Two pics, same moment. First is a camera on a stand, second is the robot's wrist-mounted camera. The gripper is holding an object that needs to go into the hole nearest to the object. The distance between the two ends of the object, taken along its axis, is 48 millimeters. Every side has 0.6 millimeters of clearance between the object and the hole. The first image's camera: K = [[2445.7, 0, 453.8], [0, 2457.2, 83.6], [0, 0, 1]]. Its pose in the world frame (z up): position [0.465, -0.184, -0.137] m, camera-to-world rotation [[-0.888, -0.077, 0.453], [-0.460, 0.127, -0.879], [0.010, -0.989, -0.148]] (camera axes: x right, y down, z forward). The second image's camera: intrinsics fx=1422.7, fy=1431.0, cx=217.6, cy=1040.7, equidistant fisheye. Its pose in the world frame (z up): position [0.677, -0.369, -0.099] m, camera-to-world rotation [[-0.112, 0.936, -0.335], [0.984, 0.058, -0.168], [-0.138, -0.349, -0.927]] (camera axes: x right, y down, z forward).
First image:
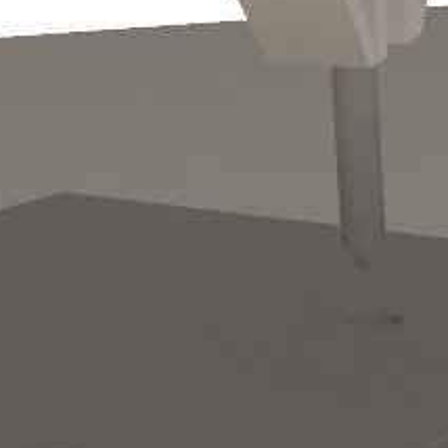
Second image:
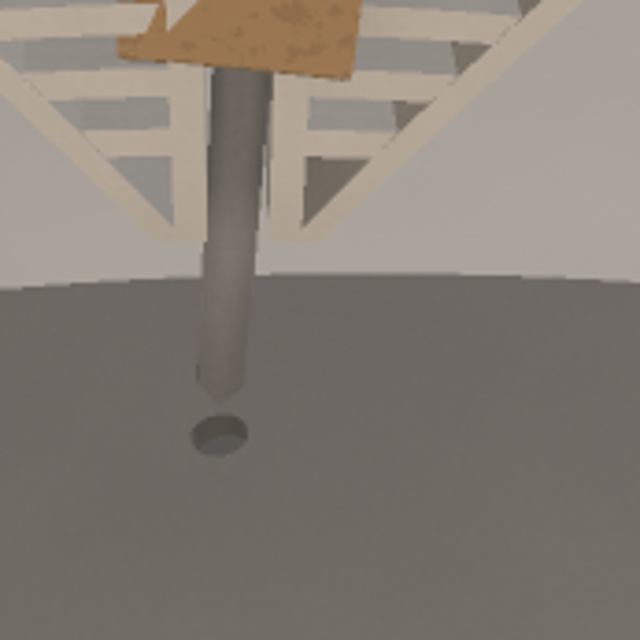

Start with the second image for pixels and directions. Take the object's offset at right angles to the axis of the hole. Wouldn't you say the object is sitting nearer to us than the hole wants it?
Yes

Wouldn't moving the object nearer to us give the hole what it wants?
No

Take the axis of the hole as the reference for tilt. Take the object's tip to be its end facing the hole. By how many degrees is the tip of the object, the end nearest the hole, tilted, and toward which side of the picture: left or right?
11° to the left

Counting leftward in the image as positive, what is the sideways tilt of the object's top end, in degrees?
-11°
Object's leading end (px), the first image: x=365, y=266
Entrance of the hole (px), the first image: x=375, y=320
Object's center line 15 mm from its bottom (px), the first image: x=357, y=124
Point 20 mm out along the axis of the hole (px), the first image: x=376, y=122
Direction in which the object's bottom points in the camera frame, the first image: [0.04, 0.95, 0.32]
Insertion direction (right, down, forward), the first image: [-0.01, 0.99, 0.15]
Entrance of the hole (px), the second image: x=219, y=435
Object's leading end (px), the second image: x=219, y=399
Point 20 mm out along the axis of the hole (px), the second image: x=186, y=275
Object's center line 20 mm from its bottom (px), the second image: x=231, y=226
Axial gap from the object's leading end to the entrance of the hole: 5.5 mm
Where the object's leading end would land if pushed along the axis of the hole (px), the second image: x=227, y=440
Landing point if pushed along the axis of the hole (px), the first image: x=364, y=321
